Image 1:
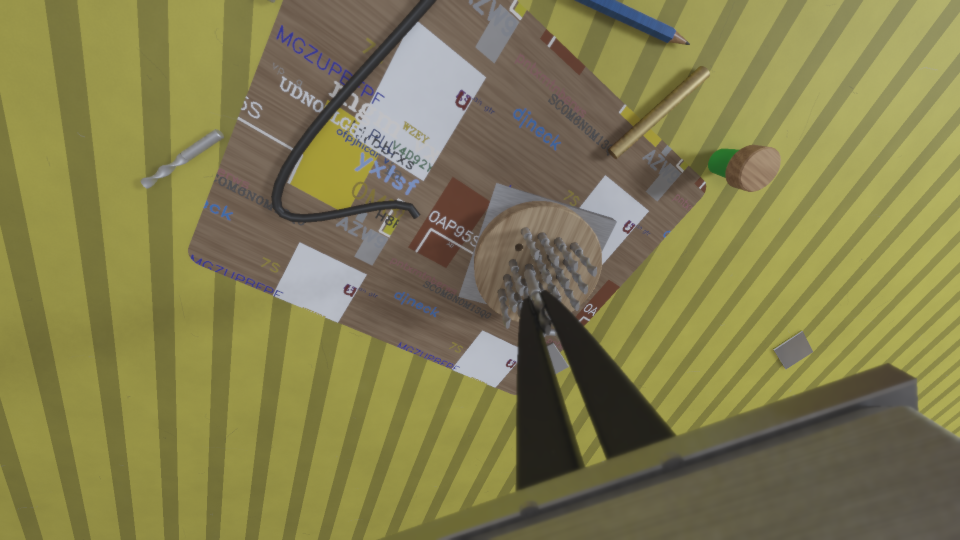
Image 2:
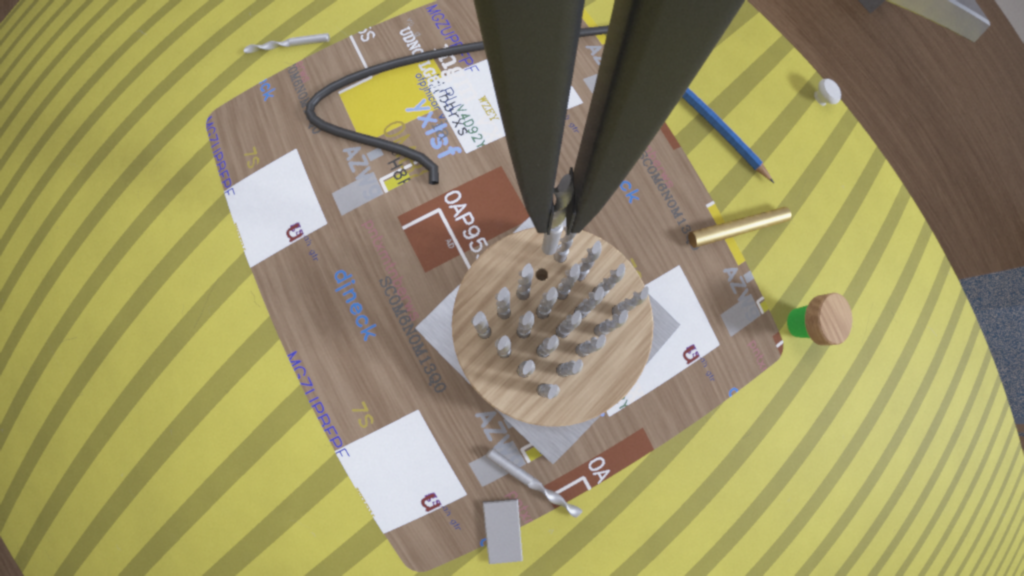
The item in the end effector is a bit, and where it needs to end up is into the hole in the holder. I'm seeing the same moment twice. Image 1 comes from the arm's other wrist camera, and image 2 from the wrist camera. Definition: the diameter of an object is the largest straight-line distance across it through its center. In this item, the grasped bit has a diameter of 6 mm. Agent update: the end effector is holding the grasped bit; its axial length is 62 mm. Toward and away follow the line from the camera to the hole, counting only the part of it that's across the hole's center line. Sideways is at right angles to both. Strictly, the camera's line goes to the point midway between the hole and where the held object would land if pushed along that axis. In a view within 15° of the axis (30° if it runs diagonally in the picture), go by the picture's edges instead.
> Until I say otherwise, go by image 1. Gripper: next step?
It's lined up and straight, so push it straight in.
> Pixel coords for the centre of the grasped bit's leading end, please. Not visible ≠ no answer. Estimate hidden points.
(528,273)
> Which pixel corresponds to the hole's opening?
(519,247)
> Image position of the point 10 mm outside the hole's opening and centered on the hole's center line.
(520,252)
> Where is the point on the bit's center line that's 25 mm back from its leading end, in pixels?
(535,292)
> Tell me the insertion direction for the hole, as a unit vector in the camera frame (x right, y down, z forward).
[-0.03, -0.43, 0.90]
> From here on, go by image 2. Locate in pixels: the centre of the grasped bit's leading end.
(549,248)
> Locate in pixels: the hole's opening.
(541,274)
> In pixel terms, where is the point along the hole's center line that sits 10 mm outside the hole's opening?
(543,269)
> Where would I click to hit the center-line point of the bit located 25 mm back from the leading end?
(554,227)
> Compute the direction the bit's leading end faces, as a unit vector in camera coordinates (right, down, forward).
[0.01, 0.22, 0.98]
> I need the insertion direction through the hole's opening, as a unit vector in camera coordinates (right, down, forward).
[0.00, 0.22, 0.98]
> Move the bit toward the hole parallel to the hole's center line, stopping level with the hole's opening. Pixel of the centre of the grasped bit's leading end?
(541,274)
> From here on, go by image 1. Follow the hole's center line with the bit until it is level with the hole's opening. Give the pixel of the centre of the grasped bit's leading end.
(518,247)
